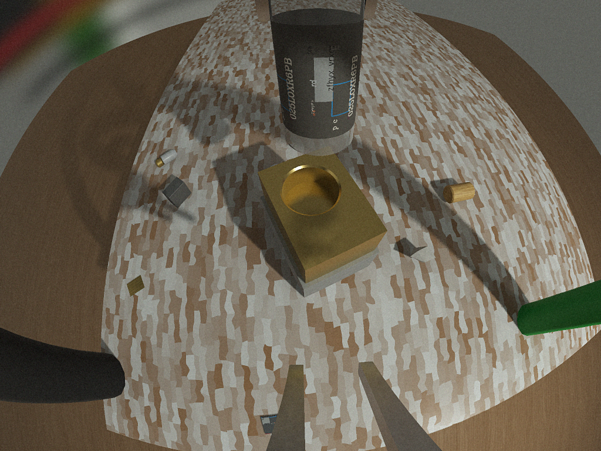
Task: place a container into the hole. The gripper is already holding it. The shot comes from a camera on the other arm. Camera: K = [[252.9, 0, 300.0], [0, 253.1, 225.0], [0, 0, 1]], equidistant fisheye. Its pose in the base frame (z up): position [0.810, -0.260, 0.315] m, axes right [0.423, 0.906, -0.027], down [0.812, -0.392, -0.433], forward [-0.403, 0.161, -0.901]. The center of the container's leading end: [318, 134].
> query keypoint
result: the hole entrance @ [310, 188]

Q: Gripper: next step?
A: Tilt the container's top 5° nearer to the camera, pivoting on its bottom. Move the container 6 mm to the left and 9 mm nearer to the camera. Then slide it straight in.

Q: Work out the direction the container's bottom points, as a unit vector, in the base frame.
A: [0.10, -0.02, -1.00]

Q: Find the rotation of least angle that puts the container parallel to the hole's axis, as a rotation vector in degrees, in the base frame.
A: [1, 6, 0]

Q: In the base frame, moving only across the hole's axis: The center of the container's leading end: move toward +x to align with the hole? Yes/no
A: Yes

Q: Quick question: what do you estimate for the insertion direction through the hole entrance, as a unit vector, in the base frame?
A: [0.00, 0.00, -1.00]

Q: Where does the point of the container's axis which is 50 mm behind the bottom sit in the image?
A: [318, 79]

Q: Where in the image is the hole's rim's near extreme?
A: [309, 213]

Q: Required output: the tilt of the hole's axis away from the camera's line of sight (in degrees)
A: 34°

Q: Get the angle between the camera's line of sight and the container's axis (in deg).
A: 52°

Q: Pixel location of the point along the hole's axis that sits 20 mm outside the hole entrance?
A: [310, 176]

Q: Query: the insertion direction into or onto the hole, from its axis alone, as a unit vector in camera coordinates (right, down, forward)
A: [0.03, 0.43, 0.90]

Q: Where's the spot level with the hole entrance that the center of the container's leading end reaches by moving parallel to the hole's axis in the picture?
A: [316, 181]

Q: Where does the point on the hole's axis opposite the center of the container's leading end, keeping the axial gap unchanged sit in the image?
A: [311, 142]

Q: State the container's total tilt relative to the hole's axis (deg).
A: 6°
